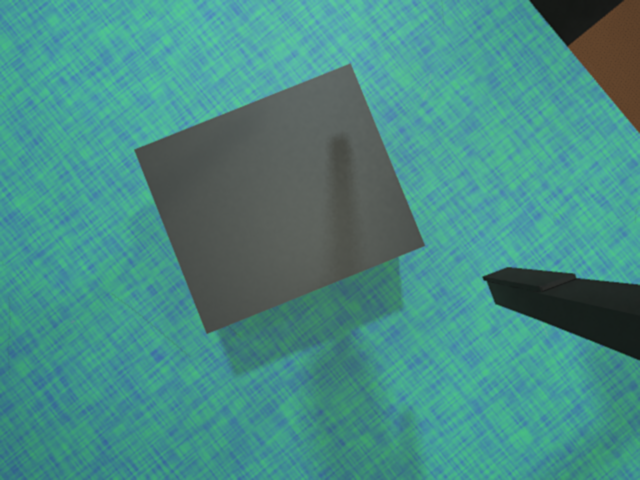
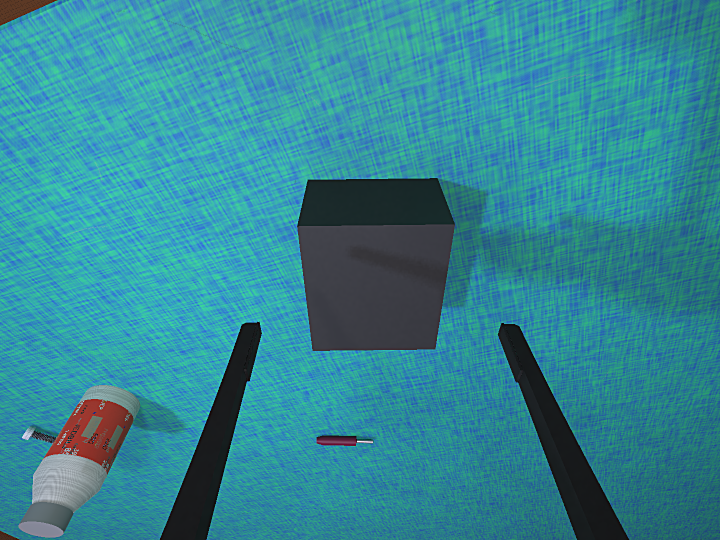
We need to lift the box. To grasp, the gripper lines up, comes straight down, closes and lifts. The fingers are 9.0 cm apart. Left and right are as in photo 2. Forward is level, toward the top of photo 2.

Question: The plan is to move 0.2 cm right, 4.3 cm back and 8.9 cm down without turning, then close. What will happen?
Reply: It's held firmly, and lifts cleanly.

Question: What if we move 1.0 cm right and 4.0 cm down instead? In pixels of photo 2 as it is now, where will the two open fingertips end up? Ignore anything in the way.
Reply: (298, 263) and (495, 265)

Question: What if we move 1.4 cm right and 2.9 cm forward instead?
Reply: (289, 265) and (558, 267)
